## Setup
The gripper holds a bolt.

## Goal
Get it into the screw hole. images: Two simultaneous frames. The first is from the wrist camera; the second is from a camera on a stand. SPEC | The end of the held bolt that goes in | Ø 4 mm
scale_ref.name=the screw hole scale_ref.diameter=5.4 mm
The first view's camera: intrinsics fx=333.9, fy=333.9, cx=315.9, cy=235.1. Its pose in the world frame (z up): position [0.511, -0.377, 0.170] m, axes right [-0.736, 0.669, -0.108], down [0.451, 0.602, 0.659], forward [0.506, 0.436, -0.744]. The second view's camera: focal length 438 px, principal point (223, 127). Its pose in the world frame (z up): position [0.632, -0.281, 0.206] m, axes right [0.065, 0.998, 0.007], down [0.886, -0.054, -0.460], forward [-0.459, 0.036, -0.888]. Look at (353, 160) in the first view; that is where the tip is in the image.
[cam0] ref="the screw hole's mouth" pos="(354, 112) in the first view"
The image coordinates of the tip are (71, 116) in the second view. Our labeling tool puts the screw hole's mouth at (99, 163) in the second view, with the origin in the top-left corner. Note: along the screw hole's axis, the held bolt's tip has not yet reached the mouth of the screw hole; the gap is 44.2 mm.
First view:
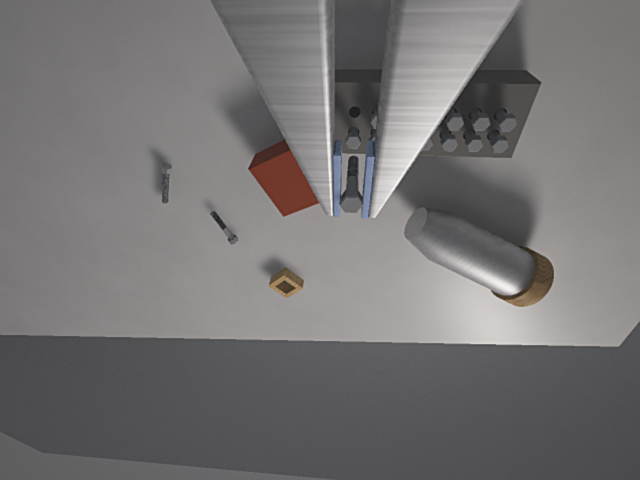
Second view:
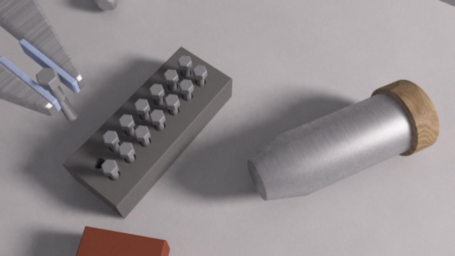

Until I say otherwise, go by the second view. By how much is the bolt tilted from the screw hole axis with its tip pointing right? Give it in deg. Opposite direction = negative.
0
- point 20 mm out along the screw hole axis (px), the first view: (353, 130)
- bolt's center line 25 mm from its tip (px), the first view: (351, 200)
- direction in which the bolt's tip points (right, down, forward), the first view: [0.11, -0.66, 0.74]
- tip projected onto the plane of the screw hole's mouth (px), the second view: (100, 162)
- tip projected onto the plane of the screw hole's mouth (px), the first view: (356, 112)
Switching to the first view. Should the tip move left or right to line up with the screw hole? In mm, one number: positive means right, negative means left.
-0.7
